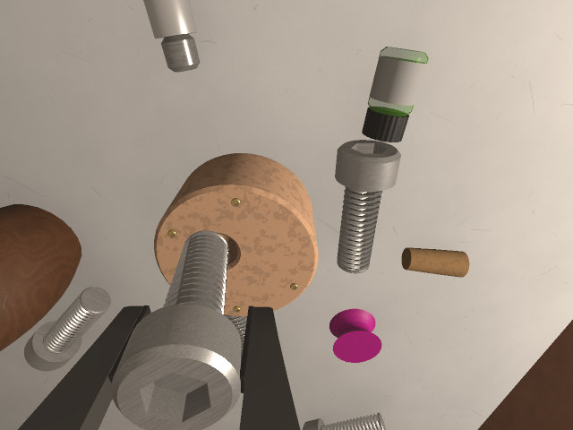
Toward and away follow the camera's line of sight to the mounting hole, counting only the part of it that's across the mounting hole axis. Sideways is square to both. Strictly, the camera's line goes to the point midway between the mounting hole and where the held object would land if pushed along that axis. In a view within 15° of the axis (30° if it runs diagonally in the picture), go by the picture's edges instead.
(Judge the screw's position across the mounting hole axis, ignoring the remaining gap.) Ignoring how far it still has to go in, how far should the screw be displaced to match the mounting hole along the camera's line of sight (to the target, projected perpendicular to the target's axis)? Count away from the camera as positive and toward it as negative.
+8.9 mm
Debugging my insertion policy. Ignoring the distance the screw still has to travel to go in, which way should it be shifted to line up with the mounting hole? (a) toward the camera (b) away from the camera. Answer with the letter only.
b
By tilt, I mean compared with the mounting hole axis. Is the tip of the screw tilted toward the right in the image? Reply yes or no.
no
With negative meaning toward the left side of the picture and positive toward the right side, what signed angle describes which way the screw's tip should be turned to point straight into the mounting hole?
+4.3°
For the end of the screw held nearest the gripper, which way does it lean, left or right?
right
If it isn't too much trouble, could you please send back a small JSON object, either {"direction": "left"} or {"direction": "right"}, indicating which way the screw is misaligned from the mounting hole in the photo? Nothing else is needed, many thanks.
{"direction": "left"}
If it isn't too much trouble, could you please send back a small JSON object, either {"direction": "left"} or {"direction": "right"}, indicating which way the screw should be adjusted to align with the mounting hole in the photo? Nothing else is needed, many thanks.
{"direction": "right"}
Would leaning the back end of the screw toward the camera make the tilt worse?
Yes
